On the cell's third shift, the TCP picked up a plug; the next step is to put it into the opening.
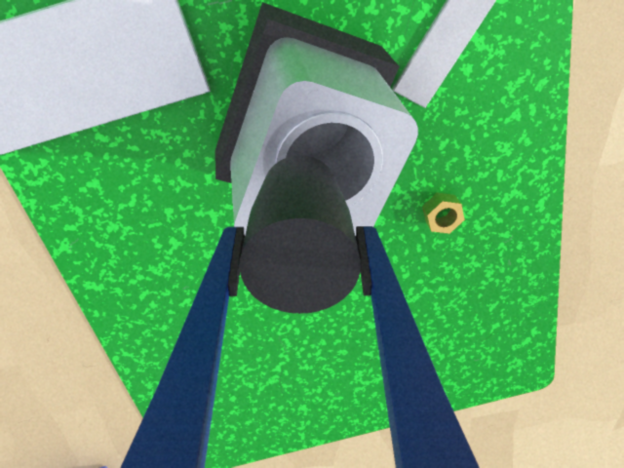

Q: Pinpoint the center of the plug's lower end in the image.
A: (300, 187)
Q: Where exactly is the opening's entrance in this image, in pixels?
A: (329, 165)
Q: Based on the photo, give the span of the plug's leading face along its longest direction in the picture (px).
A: 73
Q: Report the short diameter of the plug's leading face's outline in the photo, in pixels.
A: 62
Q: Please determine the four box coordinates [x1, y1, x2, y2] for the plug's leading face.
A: [263, 155, 336, 218]
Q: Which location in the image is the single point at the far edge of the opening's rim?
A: (340, 202)
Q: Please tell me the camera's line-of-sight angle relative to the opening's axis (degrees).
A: 28
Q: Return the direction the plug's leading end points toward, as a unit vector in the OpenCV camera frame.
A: [-0.02, -0.57, 0.82]
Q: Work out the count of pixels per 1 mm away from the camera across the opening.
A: 2.5
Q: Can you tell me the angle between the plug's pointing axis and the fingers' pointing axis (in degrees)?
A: 0
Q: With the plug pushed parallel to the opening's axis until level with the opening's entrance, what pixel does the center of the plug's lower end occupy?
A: (296, 174)
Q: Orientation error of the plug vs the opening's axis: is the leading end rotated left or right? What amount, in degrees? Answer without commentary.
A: 7° right
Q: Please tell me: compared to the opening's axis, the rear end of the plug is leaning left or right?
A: Left
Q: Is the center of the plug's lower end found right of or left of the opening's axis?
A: Left
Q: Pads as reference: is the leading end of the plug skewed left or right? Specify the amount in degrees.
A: 0°
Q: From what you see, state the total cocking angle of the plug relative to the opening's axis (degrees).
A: 7
